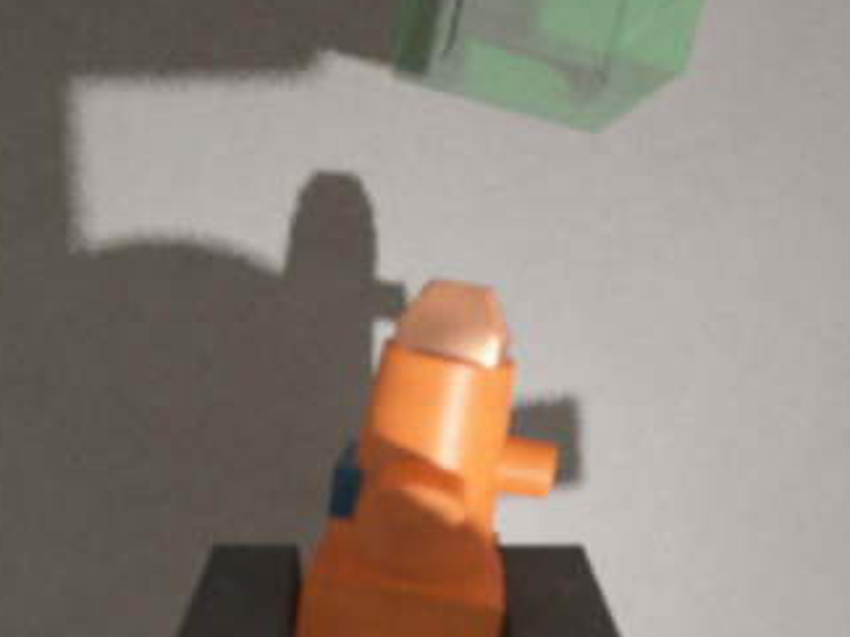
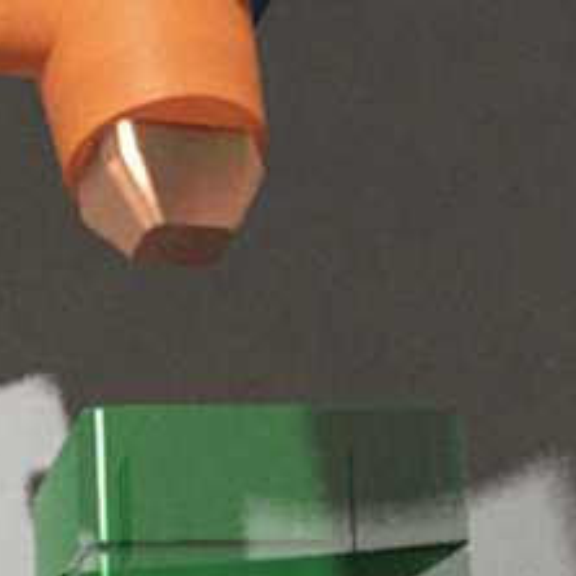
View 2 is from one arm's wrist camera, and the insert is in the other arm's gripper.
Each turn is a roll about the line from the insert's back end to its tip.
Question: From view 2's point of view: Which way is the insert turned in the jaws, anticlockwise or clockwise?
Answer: clockwise

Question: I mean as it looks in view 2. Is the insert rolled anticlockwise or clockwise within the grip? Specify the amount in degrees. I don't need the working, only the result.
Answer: 6° clockwise

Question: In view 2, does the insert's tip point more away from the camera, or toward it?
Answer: toward

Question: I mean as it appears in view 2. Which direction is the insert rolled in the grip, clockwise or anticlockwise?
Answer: clockwise

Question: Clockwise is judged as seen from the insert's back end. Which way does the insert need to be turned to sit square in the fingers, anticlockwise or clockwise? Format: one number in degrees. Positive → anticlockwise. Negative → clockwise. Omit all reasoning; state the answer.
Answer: -6
